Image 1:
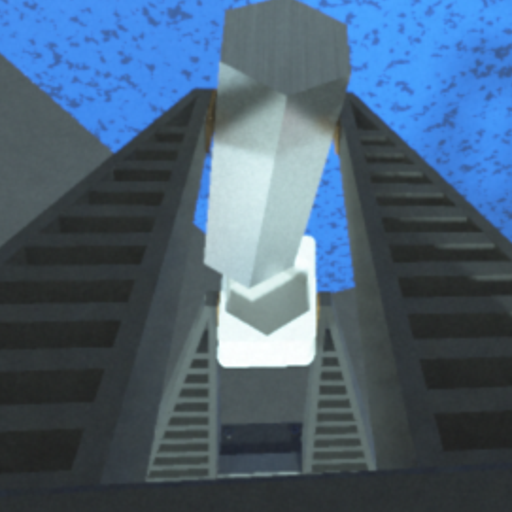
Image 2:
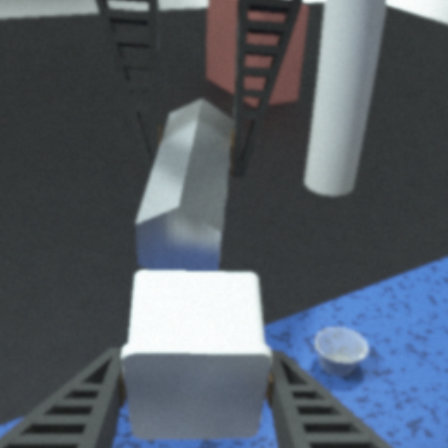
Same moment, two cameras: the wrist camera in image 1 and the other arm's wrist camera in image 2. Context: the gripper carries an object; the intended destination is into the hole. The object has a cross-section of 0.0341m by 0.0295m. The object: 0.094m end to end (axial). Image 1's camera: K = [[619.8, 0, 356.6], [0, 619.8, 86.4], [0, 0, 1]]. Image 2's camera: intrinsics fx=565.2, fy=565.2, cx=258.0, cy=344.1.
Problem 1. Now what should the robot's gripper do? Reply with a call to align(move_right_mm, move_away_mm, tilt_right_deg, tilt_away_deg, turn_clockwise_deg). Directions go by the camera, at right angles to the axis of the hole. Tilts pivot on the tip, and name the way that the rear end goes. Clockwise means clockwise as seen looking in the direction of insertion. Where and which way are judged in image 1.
align(6.3, -3.4, -6, -6, 0)
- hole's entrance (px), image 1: (268, 286)
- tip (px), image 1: (251, 241)
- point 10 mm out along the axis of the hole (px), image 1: (269, 277)
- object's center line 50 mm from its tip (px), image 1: (266, 154)
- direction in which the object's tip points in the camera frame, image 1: [-0.21, 0.67, 0.71]
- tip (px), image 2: (178, 248)
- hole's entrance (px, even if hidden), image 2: (196, 319)
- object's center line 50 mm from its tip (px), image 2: (192, 180)
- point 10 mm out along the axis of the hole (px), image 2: (196, 296)
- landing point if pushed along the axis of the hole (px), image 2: (176, 325)
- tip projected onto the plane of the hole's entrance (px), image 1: (252, 278)
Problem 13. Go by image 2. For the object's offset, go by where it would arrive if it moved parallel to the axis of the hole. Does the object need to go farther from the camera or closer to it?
Closer to the camera, by 3.2 mm.
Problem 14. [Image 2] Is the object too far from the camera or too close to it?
Too far from the camera, by 3.2 mm.
